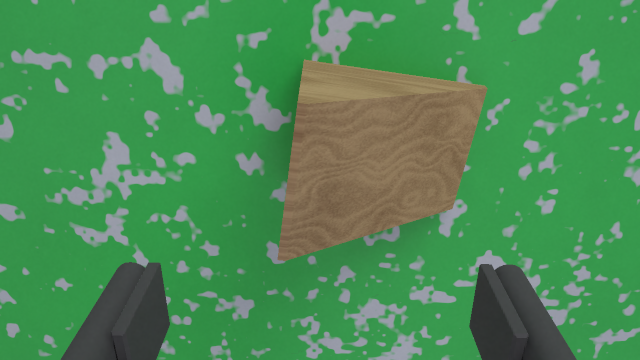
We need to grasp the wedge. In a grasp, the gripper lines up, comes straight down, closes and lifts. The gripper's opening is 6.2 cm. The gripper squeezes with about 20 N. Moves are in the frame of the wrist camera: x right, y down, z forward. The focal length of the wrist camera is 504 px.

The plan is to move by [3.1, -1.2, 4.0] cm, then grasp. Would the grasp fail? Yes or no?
Yes

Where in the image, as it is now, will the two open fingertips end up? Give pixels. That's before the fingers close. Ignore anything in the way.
[319, 218] and [539, 219]

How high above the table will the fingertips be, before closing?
3.0 cm
